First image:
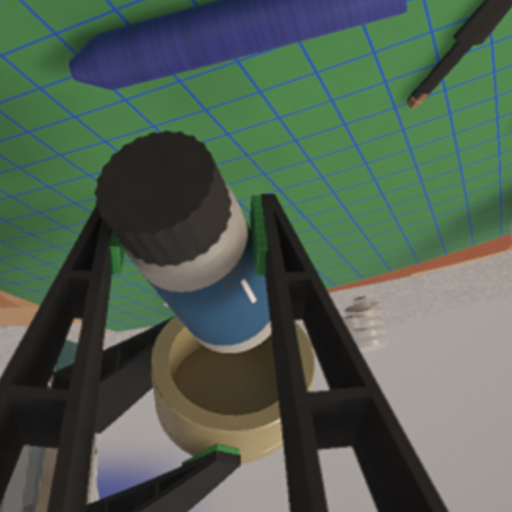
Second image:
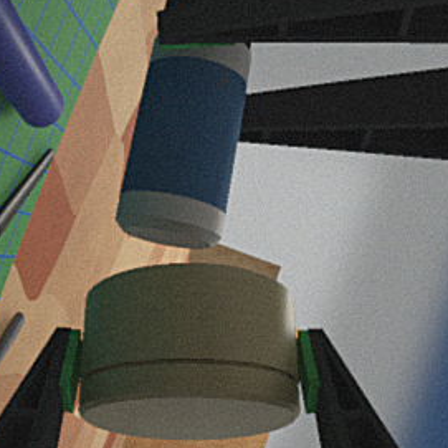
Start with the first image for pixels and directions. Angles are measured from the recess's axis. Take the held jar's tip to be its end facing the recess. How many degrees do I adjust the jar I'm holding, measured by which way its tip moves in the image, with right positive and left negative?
-16°

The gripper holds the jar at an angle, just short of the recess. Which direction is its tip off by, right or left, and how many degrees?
Right, 16 degrees

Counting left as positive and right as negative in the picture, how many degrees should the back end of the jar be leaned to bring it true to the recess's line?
-16°

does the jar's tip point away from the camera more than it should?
yes

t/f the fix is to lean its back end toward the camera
false

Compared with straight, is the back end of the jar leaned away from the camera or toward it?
Toward the camera

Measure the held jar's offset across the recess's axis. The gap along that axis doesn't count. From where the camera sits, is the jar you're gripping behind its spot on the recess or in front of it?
Behind

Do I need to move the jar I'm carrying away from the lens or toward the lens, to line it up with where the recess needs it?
I need to move it toward the lens.
